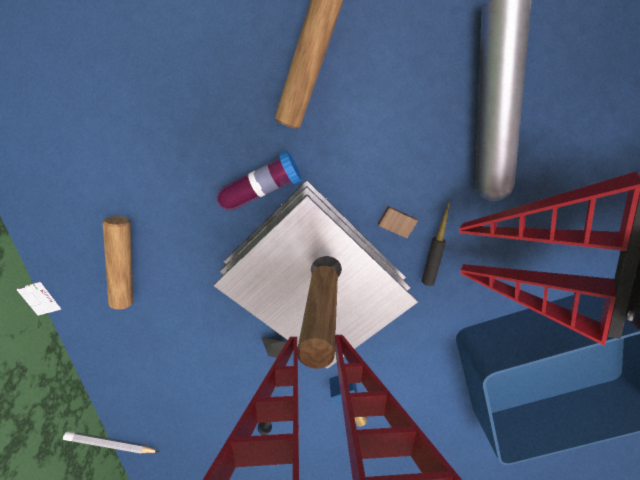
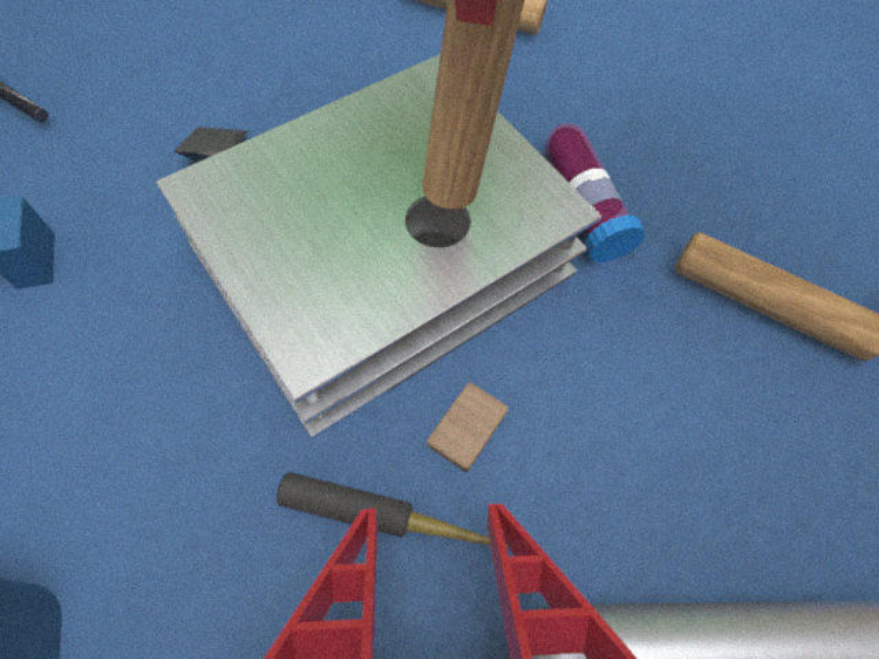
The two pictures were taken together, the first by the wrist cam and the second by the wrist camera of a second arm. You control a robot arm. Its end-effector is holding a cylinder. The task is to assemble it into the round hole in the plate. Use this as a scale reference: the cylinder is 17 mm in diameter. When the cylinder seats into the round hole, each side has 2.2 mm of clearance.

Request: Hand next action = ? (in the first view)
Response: Tilt the cylinder's rear end 6° to the right and 4° further from the camera, pivoting on its tip. Move the cylinder 2.8 mm further from the camera. Then slide it straight in.
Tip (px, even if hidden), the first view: (324, 276)
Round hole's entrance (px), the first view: (326, 269)
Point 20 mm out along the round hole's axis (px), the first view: (328, 286)
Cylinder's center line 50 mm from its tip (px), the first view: (319, 323)
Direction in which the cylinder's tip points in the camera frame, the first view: [0.07, -0.38, 0.92]
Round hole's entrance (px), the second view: (437, 220)
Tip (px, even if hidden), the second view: (449, 191)
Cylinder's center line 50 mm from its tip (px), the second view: (478, 39)
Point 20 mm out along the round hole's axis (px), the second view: (440, 178)
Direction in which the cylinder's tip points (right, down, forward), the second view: [-0.13, 0.54, 0.83]
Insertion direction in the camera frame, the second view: [-0.05, 0.45, 0.89]
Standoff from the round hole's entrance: 12.8 mm
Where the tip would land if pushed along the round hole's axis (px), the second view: (446, 217)
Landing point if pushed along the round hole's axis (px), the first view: (323, 266)
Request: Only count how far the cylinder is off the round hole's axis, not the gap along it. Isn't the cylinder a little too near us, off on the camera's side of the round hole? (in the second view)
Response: No
